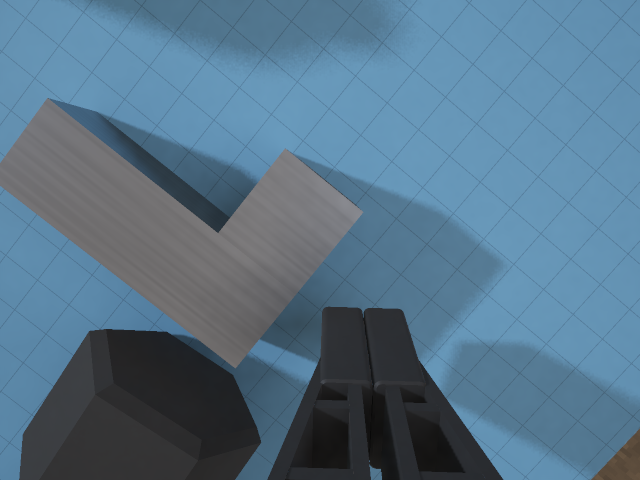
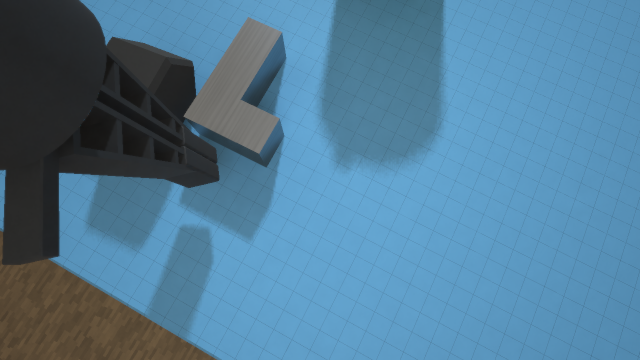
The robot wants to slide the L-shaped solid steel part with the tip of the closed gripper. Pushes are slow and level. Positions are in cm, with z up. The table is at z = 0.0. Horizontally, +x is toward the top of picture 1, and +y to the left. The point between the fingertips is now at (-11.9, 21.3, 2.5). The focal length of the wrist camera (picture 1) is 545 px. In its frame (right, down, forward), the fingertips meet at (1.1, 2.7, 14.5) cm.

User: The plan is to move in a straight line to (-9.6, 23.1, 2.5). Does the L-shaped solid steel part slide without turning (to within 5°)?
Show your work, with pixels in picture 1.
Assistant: The push goes from (361, 343) to (294, 254).
In picture 1, it goes mostly up.
The center of mass is at (195, 227). Projected to the push's height, it's at (185, 231).
The push's line passes right of the center of mass.
Pushing up, right of the center of mass, turns it counterclockwise.
Answer: No

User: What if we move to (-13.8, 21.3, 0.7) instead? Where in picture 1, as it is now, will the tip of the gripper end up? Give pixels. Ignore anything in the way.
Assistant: (357, 384)

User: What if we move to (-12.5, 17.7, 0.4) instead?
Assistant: (475, 340)

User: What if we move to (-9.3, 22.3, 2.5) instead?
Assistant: (326, 246)
